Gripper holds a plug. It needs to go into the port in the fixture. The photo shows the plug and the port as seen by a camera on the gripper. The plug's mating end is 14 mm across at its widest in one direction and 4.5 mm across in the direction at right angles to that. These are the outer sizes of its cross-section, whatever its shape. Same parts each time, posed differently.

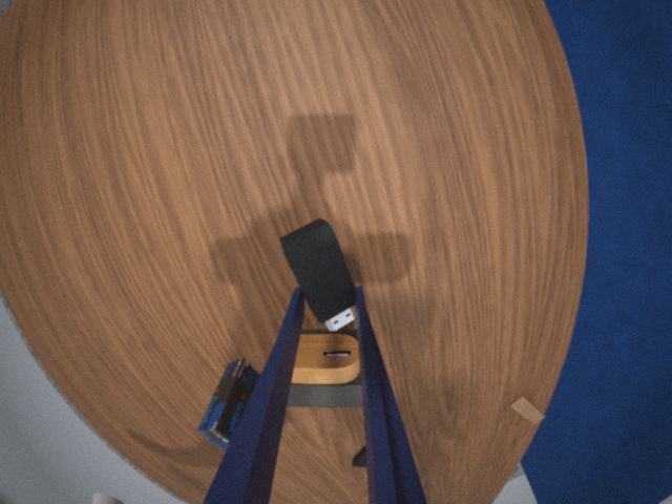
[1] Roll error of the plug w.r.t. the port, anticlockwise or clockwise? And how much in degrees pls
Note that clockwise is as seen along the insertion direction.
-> anticlockwise, 25.1°

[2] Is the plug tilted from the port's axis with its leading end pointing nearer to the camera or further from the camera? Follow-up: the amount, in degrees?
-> further, 7.5°

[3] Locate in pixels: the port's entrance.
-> (337, 353)

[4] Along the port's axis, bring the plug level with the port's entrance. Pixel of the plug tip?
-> (343, 363)

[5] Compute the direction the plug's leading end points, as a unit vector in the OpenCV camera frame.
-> [0.32, 0.85, 0.42]

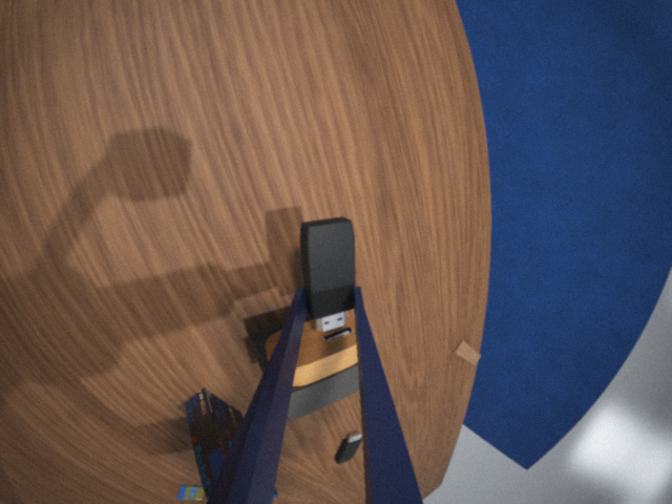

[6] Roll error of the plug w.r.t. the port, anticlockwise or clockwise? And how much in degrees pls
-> clockwise, 6.3°

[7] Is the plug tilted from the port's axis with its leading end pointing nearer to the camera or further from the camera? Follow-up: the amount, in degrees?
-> 0.0°

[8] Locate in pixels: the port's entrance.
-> (338, 334)

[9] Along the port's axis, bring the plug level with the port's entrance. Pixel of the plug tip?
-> (332, 338)

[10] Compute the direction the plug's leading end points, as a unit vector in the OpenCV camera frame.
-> [0.04, 0.95, 0.32]

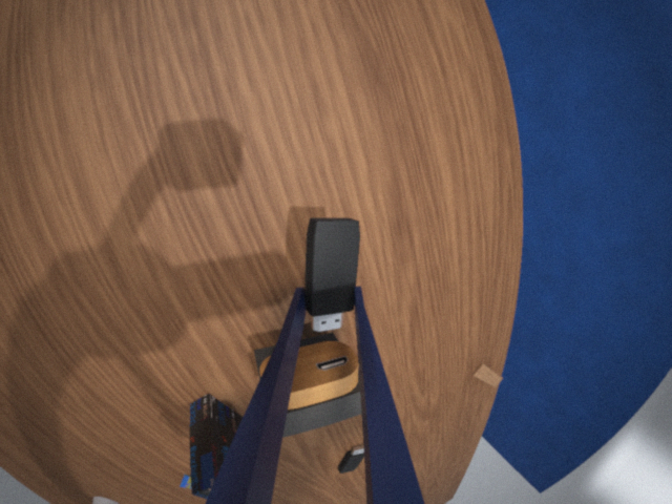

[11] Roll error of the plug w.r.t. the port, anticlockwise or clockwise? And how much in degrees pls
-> anticlockwise, 2.6°

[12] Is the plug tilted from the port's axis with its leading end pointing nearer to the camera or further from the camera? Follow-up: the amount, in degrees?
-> nearer, 5.5°

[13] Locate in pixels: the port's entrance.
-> (332, 363)

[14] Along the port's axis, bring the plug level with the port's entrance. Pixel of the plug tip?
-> (330, 359)

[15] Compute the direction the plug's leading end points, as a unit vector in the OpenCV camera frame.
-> [-0.06, 0.97, 0.22]

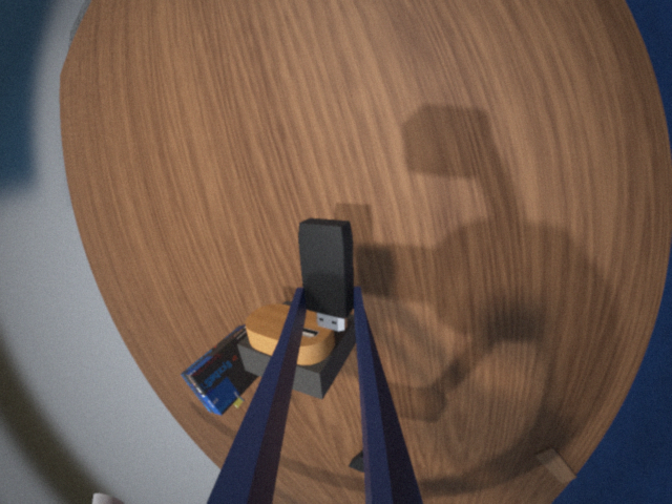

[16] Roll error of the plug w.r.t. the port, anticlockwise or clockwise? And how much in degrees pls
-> clockwise, 2.4°

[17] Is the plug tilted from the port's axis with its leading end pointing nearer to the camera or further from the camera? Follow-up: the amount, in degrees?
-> 0.0°

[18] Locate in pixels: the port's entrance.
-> (303, 331)

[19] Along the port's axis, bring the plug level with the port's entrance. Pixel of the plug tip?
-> (331, 337)

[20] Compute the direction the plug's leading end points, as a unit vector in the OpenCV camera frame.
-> [0.04, 0.94, 0.33]

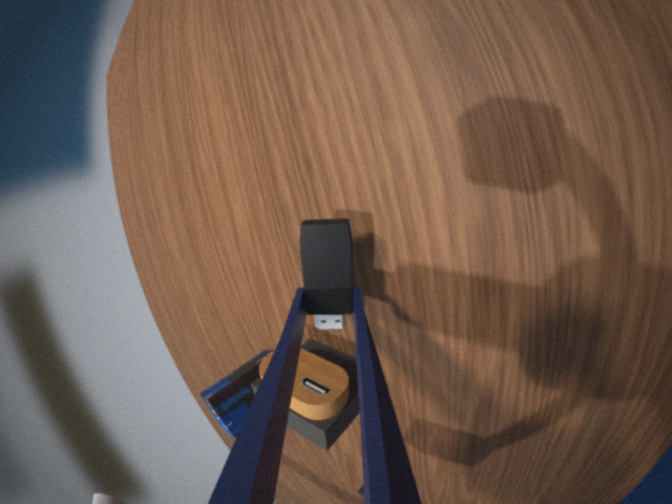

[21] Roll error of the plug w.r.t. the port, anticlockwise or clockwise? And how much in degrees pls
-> anticlockwise, 34.0°

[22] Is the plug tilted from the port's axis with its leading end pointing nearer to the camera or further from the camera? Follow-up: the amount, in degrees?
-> 0.0°

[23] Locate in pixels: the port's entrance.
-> (315, 386)

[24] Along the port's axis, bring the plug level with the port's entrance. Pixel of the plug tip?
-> (333, 365)

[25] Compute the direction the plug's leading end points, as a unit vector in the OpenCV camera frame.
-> [0.04, 0.95, 0.32]

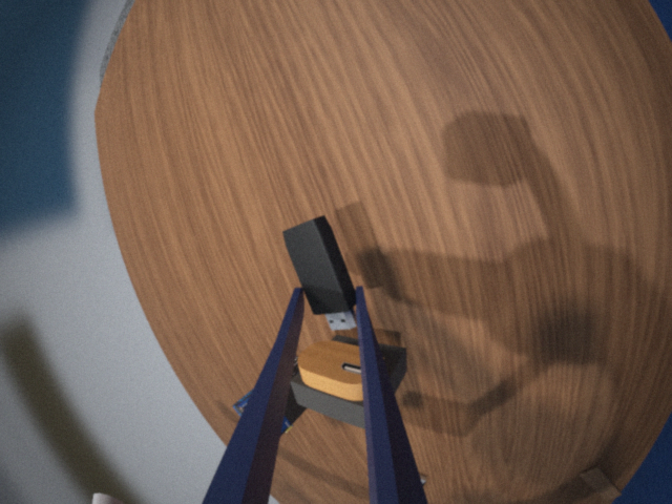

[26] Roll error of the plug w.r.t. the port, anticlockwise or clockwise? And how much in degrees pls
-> anticlockwise, 0.4°

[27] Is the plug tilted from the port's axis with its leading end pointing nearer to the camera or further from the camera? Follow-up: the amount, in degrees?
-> nearer, 9.3°

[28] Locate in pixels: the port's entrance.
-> (354, 368)

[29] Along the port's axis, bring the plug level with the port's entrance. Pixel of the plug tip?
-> (350, 373)

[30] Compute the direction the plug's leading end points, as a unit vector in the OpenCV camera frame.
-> [0.35, 0.93, 0.09]

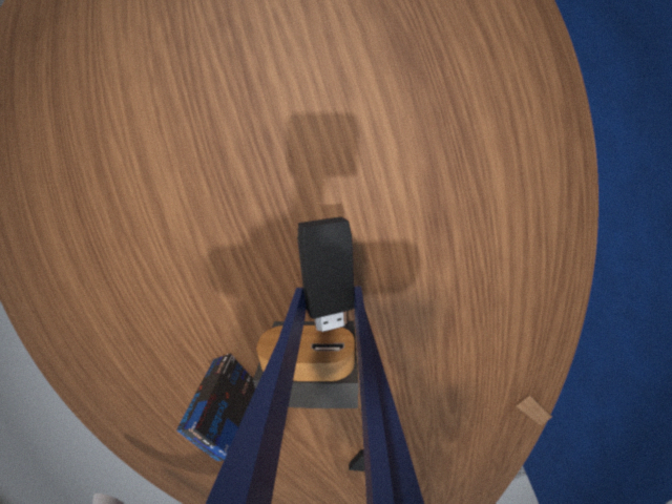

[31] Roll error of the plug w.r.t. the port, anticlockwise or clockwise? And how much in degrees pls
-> anticlockwise, 20.3°

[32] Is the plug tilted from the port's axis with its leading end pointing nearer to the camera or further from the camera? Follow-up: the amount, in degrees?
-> nearer, 0.2°

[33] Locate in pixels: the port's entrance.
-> (327, 347)

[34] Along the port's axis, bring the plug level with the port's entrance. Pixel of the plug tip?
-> (332, 345)

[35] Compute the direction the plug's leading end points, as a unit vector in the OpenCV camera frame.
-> [0.06, 0.95, 0.32]

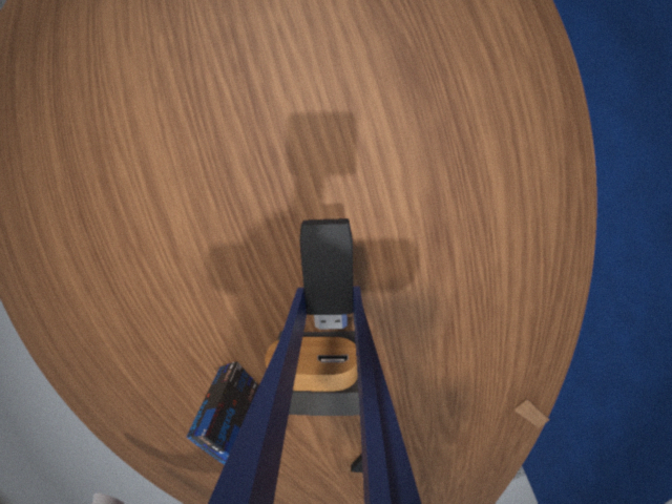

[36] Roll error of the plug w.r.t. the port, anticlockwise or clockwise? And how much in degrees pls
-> 0.0°

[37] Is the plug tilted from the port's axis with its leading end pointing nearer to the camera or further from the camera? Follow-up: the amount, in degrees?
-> 0.0°

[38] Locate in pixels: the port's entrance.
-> (332, 358)

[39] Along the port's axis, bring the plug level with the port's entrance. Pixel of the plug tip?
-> (332, 358)

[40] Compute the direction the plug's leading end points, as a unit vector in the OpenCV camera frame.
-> [0.04, 0.95, 0.32]
